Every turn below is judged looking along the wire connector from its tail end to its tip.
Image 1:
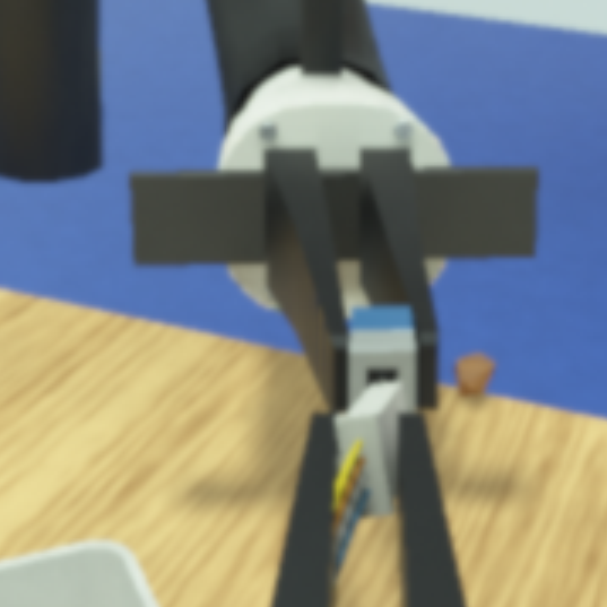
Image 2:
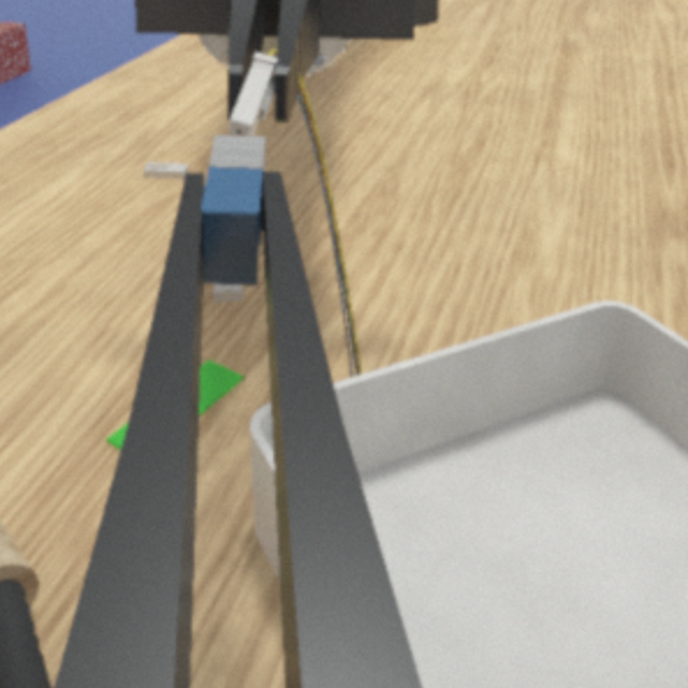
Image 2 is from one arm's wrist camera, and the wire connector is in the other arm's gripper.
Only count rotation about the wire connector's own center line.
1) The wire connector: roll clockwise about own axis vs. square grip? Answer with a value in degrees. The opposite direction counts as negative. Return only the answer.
-10

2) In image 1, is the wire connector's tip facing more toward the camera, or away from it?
away

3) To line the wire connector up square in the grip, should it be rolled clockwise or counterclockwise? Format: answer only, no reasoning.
clockwise
